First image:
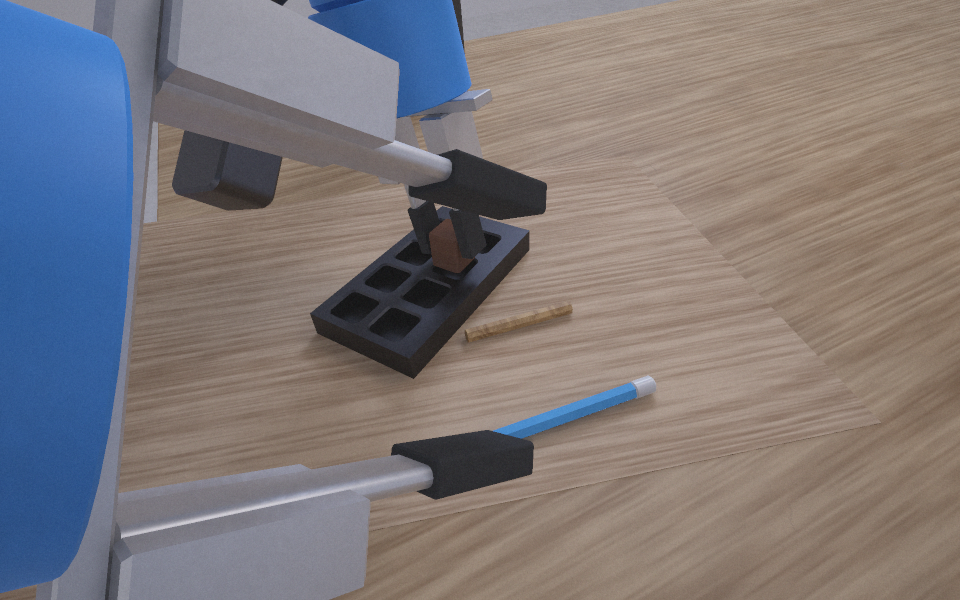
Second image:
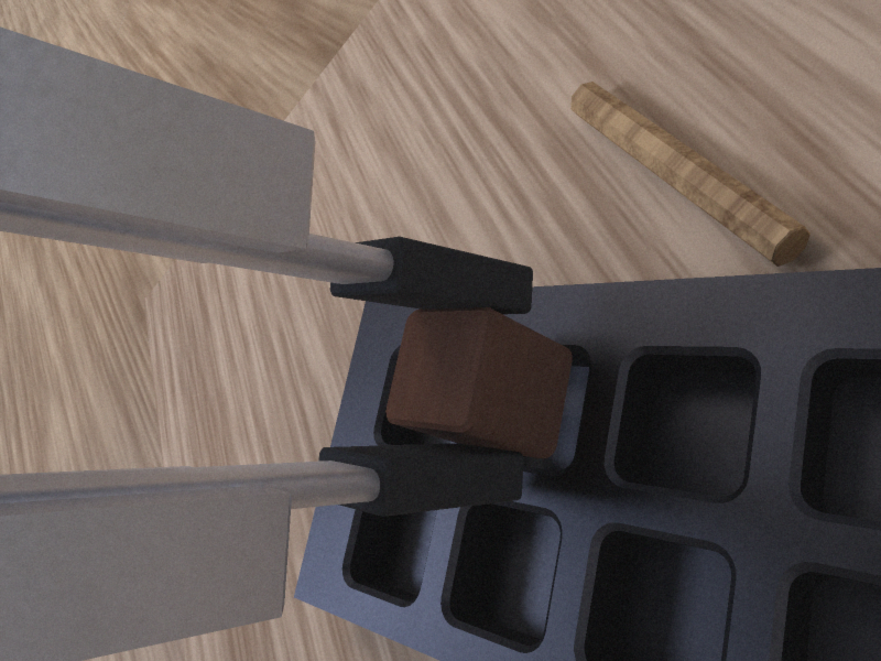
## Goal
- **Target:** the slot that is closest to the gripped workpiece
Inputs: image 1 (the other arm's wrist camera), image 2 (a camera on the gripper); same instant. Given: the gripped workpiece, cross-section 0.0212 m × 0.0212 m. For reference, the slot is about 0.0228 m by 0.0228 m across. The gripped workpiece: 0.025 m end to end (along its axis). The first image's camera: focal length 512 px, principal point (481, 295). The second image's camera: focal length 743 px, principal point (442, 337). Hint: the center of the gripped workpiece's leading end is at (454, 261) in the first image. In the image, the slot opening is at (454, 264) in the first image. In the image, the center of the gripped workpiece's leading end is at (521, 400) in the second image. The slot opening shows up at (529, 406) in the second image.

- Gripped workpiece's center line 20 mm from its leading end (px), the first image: (451, 235)
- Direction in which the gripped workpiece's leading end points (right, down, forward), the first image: [0.06, 0.76, 0.65]
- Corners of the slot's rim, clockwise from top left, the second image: (495, 349), (588, 351), (567, 472), (474, 457)
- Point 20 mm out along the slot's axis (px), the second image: (462, 380)
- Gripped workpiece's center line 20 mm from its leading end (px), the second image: (452, 372)
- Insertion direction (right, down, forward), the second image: [0.67, 0.29, 0.68]
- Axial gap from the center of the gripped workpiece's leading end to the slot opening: 3 mm
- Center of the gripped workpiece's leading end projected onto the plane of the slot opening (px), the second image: (531, 403)
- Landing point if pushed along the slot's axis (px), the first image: (454, 265)
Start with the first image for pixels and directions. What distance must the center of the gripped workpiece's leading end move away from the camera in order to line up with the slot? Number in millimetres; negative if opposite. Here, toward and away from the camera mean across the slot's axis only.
1
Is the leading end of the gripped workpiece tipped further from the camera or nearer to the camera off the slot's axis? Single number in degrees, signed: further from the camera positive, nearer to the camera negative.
0
